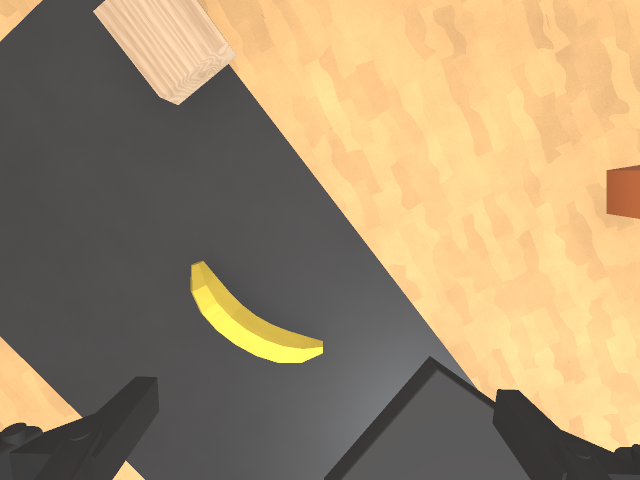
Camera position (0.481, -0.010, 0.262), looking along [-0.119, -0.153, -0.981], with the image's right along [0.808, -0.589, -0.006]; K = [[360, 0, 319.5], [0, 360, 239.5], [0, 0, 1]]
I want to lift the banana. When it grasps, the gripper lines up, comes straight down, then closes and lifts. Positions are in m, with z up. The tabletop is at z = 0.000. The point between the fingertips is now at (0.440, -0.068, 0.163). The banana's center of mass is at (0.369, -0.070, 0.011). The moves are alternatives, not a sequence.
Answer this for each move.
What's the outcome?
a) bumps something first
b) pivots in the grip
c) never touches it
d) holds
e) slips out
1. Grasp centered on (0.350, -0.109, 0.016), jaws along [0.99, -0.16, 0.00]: e
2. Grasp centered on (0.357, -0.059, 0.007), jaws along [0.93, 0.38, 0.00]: d
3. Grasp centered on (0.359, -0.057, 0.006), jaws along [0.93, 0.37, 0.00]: d
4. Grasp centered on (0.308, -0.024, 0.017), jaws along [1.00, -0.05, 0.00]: a
